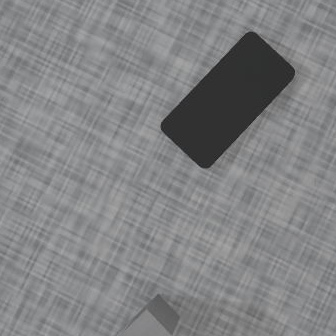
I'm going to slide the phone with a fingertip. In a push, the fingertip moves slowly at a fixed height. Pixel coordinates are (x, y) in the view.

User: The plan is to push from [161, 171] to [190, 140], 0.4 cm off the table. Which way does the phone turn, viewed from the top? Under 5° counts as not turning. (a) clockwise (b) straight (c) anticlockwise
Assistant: b
